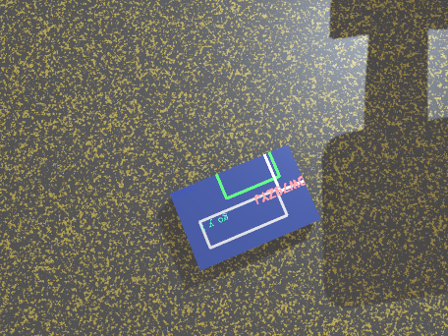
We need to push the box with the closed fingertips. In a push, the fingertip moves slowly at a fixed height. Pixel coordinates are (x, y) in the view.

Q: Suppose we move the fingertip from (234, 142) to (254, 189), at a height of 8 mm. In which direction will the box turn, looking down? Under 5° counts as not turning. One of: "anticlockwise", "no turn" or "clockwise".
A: clockwise
